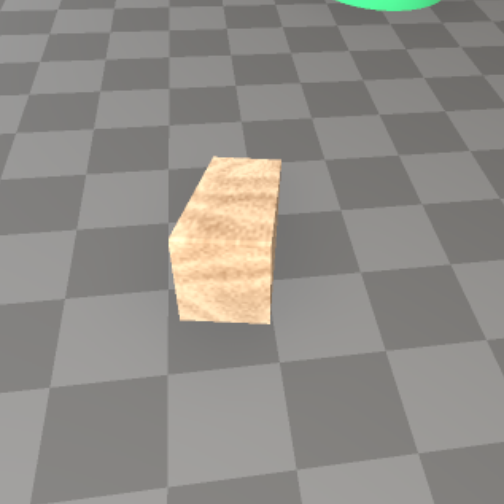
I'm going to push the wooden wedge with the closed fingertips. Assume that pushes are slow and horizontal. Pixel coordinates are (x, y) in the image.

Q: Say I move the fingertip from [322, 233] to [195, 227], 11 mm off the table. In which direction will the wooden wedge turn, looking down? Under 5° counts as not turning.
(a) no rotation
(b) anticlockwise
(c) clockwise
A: b
